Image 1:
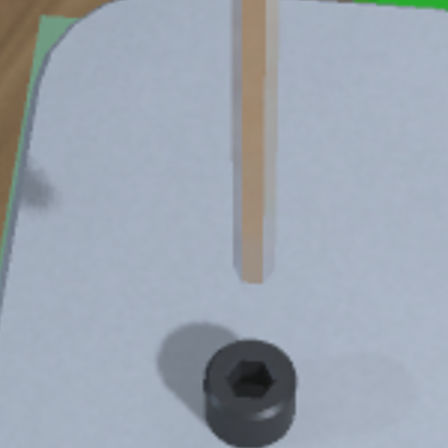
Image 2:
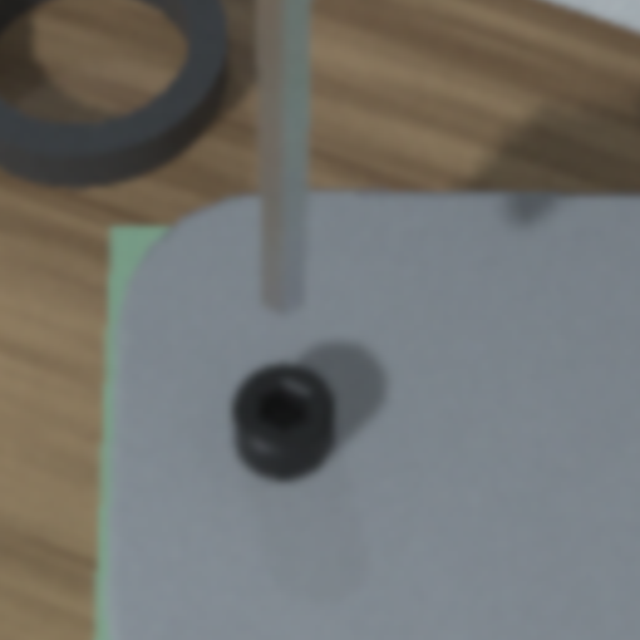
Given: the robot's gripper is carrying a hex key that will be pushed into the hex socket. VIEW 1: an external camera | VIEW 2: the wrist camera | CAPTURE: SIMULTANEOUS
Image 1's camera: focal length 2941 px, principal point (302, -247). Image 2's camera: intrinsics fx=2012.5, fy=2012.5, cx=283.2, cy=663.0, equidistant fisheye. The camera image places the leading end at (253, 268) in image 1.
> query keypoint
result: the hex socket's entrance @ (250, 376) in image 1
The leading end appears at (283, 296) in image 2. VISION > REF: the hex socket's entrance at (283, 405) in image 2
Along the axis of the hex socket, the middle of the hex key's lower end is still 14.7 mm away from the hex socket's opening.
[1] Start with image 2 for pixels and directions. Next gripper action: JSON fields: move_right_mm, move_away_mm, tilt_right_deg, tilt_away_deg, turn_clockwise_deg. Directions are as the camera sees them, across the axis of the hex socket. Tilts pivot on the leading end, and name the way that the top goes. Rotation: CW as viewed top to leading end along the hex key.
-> {"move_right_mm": 0.0, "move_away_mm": 0.1, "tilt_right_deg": 0, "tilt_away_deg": 0, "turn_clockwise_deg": 0}
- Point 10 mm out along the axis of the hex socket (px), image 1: (251, 304)
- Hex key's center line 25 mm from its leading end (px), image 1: (255, 56)
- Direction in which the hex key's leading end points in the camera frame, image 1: [-0.02, 0.68, 0.74]
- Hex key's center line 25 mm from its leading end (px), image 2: (283, 41)
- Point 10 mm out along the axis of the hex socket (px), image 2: (283, 332)
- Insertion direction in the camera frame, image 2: [0.00, 0.34, 0.94]
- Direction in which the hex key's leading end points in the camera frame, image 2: [0.00, 0.34, 0.94]
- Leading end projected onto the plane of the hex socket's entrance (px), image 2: (283, 407)
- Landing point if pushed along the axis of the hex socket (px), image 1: (251, 377)
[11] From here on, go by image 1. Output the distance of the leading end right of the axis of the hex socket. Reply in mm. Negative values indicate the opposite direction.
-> 0
